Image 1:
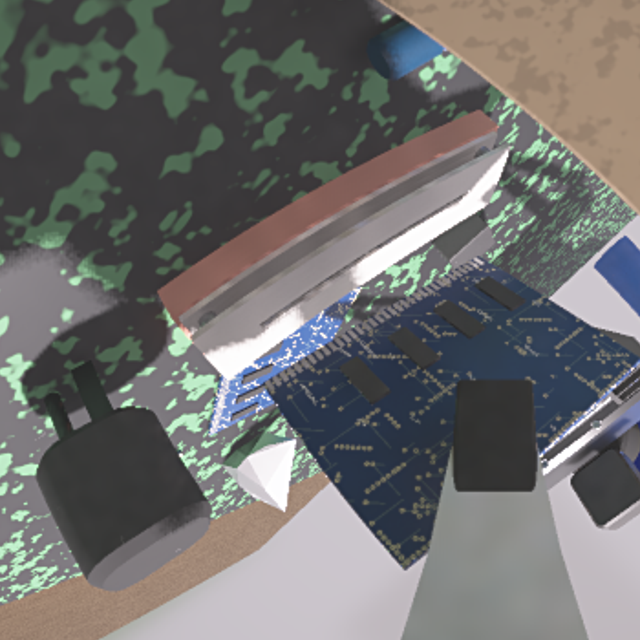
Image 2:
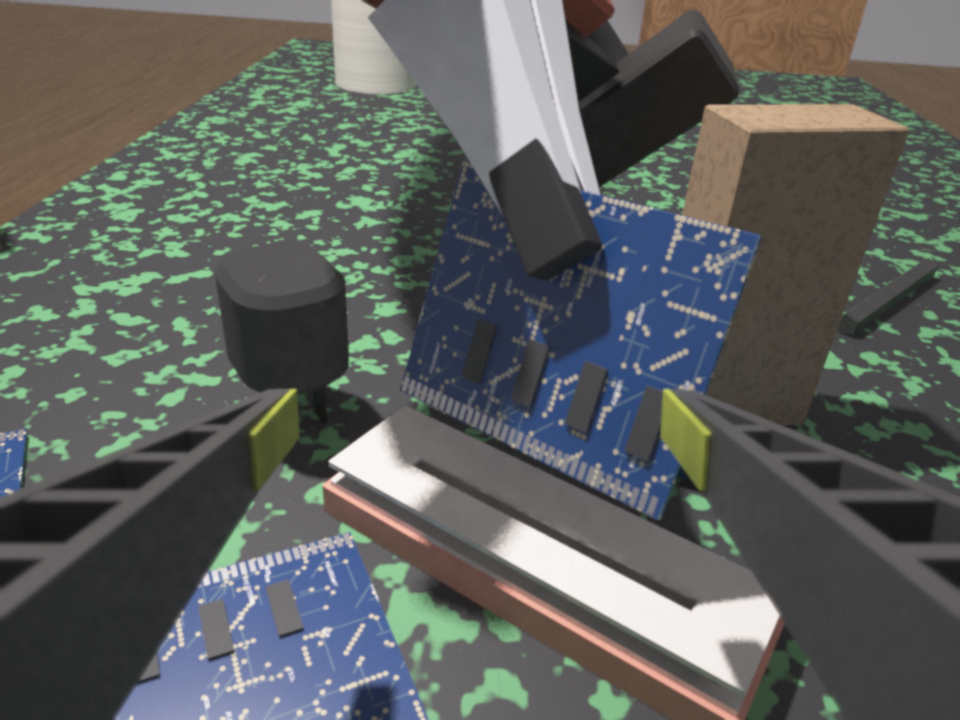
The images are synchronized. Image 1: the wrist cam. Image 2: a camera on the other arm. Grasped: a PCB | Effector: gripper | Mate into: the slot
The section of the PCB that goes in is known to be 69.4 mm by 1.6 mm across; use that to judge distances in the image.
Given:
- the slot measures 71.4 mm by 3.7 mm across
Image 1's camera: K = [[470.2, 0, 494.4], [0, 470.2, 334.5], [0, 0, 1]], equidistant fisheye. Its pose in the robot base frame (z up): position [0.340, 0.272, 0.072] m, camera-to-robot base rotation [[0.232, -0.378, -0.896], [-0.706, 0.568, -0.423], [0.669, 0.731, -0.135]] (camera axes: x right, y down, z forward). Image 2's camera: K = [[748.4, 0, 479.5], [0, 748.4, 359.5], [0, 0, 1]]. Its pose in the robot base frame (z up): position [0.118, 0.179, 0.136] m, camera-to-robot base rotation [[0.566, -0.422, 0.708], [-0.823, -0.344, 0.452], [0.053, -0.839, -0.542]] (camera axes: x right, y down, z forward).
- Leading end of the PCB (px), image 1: (379, 314)
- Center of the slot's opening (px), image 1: (370, 254)
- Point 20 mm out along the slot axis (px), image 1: (415, 306)
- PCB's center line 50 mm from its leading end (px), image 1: (520, 435)
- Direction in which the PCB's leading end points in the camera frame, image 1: [-0.70, -0.51, 0.51]
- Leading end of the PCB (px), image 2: (515, 447)
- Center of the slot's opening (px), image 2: (542, 524)
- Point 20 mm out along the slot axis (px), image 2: (551, 454)
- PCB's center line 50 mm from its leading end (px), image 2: (586, 223)
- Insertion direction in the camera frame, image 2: [-0.05, 0.84, 0.54]
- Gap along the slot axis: 16.3 mm
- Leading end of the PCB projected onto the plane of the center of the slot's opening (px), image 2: (510, 503)
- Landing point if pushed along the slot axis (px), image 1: (342, 270)

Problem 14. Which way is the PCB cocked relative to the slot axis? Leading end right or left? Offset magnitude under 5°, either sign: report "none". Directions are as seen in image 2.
Left

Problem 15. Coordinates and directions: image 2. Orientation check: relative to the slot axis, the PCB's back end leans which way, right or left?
Right

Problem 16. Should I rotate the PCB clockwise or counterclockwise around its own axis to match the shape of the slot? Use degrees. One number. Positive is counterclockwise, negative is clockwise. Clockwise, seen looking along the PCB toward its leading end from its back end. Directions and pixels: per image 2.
6

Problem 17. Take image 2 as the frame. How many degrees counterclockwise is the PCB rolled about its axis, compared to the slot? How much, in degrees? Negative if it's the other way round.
-6

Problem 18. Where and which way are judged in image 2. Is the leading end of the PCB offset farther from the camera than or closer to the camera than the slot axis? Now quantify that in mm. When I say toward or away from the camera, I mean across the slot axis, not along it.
Farther, 5.3 mm

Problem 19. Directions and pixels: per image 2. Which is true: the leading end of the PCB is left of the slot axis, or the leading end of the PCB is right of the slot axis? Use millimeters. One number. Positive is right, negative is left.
-7.8

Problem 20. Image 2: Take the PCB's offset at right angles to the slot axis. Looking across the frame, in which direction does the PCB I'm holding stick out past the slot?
To the left.

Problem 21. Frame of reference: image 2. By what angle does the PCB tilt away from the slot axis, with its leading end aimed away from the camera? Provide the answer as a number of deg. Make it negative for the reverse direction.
-23

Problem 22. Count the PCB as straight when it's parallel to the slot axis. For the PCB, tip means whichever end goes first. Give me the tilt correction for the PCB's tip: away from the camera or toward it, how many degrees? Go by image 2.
Away from the camera, 23°
